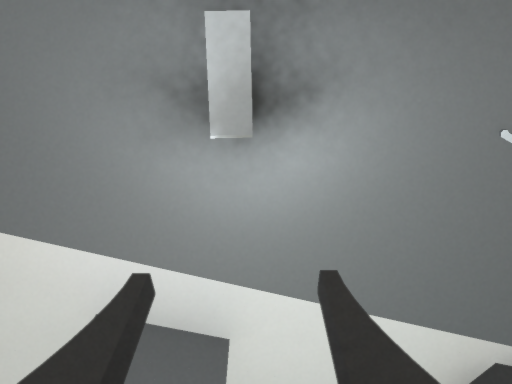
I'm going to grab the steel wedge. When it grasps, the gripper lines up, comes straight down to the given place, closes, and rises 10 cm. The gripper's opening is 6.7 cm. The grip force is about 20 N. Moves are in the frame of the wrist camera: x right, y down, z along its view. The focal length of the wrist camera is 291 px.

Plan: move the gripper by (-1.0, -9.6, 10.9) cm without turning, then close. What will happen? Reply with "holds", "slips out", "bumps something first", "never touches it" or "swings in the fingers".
holds
